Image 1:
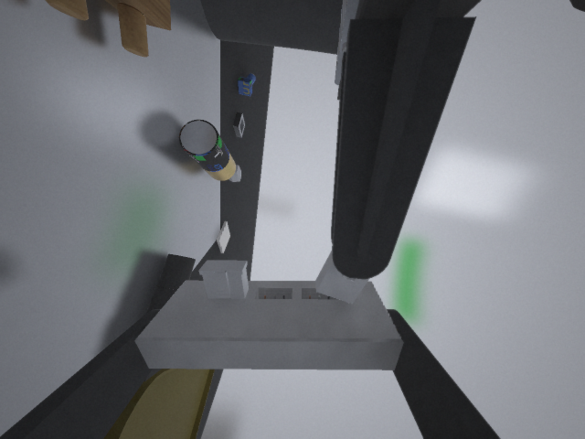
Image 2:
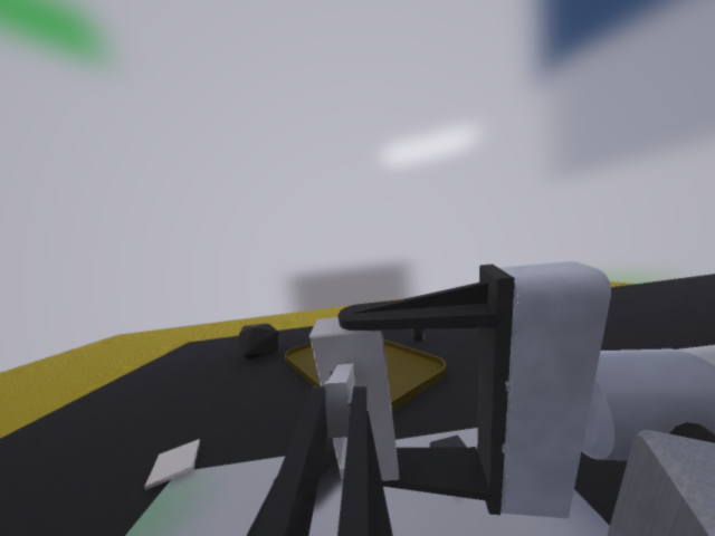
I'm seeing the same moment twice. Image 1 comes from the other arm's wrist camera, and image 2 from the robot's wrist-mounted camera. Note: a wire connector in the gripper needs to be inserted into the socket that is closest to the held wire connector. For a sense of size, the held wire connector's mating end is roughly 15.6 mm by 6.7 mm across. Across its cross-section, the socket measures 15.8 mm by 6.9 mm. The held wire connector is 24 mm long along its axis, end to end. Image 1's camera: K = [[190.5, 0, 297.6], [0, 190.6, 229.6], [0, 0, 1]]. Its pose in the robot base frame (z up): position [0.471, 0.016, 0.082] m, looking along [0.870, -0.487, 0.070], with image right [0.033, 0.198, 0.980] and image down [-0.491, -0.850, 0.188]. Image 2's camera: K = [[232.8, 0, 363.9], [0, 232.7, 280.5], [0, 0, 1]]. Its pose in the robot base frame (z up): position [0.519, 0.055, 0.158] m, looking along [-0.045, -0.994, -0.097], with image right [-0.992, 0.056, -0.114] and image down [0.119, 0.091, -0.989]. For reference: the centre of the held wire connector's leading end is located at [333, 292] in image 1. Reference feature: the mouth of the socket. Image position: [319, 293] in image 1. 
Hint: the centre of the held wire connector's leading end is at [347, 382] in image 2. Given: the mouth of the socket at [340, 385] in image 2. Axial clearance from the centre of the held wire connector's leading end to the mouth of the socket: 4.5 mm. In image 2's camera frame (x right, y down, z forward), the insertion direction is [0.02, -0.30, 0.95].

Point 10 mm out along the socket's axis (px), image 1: [320, 274]
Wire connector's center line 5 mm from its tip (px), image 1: [338, 283]
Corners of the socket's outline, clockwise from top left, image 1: [301, 288], [336, 288], [339, 299], [301, 299]
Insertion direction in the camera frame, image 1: [0.00, 0.91, 0.41]
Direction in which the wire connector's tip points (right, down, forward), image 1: [-0.36, 0.85, 0.38]
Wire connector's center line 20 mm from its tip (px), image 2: [339, 404]
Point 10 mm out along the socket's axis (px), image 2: [337, 402]
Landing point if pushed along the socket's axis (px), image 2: [347, 375]
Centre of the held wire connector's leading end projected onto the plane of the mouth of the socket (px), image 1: [332, 300]
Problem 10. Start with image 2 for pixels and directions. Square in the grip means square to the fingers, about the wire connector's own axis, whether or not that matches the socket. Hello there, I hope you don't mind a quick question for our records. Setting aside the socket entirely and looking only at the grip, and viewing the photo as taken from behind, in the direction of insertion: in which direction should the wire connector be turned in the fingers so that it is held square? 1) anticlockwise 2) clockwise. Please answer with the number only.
2
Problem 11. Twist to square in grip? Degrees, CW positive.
+5°
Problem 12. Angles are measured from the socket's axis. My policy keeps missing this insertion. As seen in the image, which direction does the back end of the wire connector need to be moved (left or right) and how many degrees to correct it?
Right, 6 degrees
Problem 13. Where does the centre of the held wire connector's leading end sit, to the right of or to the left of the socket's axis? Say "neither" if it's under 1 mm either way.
Right
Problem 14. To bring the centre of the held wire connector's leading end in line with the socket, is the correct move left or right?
Left
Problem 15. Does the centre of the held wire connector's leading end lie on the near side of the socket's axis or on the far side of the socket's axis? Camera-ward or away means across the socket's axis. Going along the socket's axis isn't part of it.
Near side
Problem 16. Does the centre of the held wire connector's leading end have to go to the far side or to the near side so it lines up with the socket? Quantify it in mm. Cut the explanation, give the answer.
Far side, 6 mm
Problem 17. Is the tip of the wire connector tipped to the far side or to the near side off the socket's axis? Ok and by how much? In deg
Far side, 21 deg
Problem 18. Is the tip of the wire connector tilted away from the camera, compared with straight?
Yes
